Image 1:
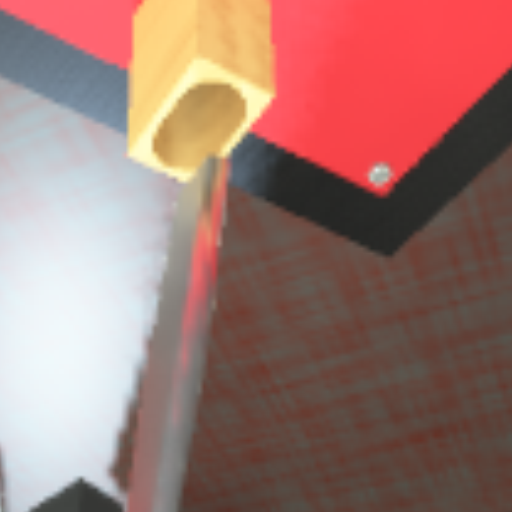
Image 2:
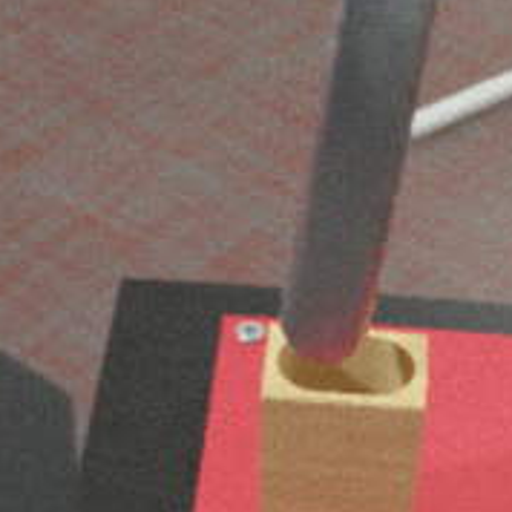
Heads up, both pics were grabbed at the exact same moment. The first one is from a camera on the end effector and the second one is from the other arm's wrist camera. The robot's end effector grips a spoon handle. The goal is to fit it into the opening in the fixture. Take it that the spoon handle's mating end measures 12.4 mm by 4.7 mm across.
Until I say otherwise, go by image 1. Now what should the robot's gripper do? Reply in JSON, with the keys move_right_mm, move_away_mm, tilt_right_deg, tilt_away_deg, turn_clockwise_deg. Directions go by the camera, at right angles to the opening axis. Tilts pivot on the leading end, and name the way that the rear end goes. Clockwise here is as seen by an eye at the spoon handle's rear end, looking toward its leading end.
{"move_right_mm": -1.1, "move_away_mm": -5.5, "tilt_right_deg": 5, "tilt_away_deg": 11, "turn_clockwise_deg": -3}
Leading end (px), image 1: (204, 171)
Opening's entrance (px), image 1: (198, 127)
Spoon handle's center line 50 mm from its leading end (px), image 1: (177, 351)
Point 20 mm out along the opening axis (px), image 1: (198, 208)
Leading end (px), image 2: (317, 355)
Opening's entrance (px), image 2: (346, 363)
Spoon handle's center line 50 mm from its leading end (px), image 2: (382, 24)
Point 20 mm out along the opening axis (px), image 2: (353, 256)
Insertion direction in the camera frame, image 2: [0.01, 0.66, 0.75]
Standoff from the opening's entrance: 0.005 m
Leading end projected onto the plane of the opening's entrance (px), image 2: (316, 380)
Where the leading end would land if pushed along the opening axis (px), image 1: (204, 153)
